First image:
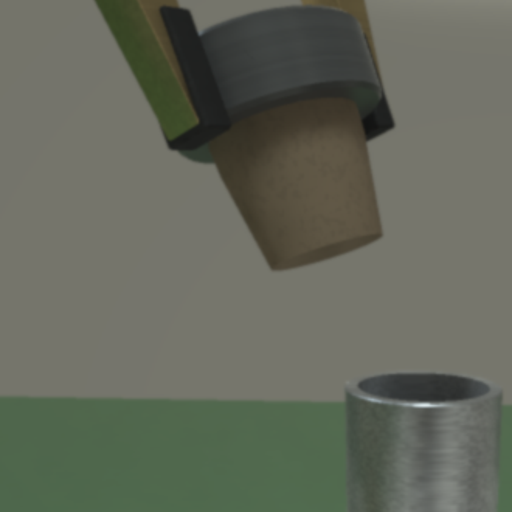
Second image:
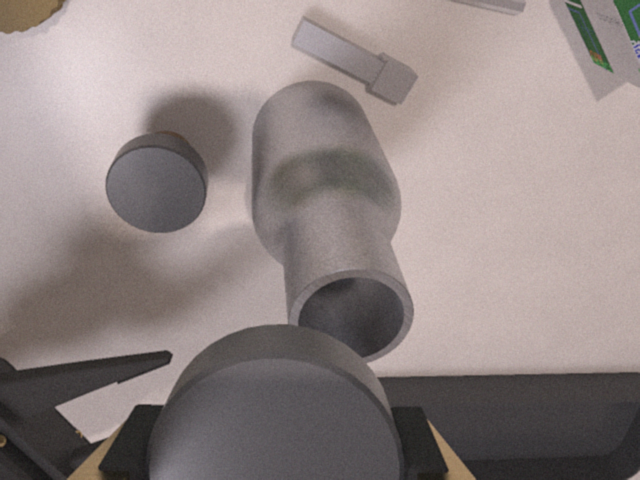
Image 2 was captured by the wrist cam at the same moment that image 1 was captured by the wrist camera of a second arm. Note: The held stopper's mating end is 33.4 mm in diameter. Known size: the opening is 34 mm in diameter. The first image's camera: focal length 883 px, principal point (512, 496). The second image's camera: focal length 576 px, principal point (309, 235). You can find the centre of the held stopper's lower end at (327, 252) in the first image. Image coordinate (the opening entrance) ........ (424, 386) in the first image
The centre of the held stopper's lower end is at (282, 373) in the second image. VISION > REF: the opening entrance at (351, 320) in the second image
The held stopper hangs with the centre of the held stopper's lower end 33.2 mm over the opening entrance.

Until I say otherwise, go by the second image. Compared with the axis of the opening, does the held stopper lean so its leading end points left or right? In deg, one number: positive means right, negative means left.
1.2
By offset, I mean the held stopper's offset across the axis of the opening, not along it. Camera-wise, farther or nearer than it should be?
Nearer
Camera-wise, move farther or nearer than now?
Farther
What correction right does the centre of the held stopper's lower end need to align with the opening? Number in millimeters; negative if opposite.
21.3
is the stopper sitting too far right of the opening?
no
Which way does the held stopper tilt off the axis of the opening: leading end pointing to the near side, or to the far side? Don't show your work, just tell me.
far side
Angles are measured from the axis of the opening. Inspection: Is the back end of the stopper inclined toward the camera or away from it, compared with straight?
The back end is inclined 21.6° toward the camera.
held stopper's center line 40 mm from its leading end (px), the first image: (264, 73)
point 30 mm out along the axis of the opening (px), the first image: (426, 266)
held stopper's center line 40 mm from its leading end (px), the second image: (275, 463)
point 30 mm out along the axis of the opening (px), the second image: (367, 391)
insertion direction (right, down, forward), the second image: [-0.08, -0.52, 0.85]
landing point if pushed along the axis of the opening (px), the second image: (278, 294)
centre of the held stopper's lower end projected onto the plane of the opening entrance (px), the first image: (330, 394)
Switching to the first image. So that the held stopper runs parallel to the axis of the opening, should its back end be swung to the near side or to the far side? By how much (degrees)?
near side, 10.0 degrees
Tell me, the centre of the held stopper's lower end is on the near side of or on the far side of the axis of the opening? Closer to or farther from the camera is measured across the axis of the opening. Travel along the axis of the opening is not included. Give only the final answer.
near side
